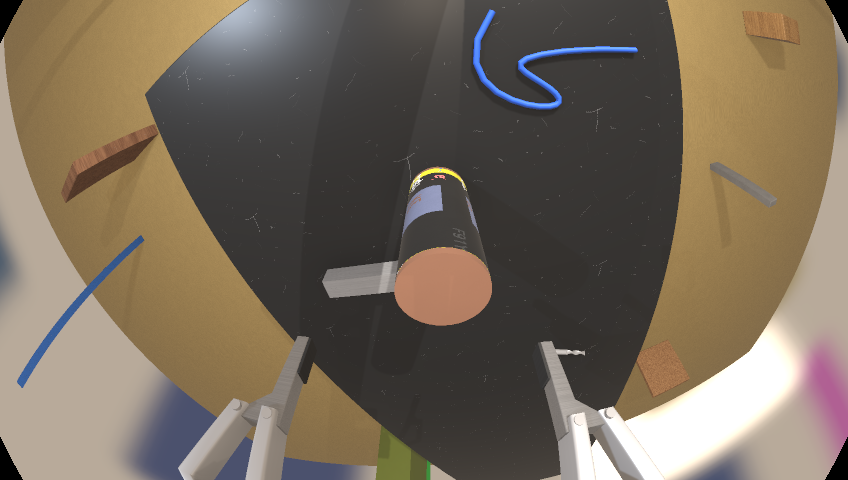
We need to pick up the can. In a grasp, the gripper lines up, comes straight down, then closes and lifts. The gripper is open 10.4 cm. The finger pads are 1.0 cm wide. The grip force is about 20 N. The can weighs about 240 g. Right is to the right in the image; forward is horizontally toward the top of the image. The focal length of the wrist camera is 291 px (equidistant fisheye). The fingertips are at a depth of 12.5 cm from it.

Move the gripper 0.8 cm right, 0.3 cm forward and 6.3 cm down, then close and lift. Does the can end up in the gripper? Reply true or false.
true
